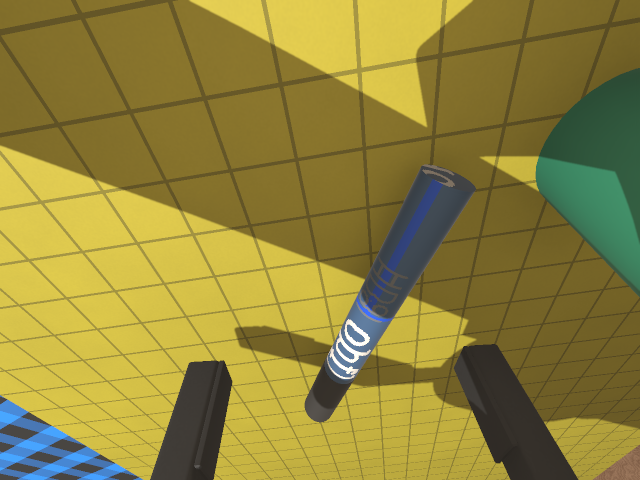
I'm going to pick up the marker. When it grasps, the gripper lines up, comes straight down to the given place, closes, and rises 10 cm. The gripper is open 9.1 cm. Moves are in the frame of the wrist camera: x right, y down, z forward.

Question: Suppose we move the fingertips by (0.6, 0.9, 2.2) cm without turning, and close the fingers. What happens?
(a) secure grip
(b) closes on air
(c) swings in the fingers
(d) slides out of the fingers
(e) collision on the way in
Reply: a

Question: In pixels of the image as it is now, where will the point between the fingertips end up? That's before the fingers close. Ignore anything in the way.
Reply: (354, 362)

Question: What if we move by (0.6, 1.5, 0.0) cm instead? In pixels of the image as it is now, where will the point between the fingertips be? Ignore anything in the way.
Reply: (359, 401)

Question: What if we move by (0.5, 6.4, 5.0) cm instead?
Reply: (345, 438)
